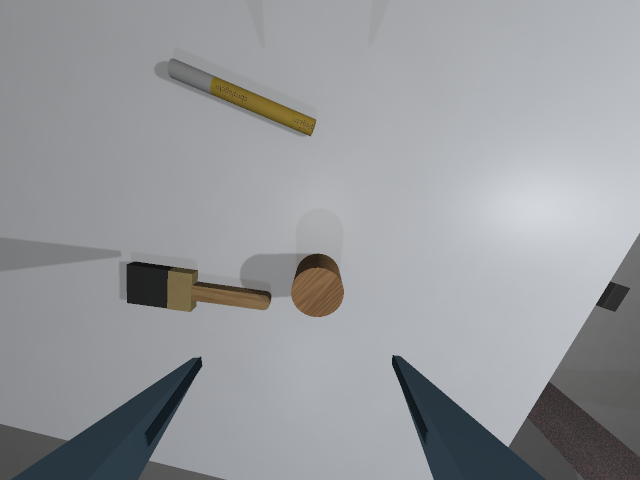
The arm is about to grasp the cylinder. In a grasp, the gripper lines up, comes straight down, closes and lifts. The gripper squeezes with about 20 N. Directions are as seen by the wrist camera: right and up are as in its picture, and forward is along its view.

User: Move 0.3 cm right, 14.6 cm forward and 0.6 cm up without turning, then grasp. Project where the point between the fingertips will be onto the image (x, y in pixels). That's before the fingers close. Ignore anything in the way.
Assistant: [313, 282]

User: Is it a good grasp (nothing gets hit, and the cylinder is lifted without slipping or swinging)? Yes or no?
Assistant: Yes
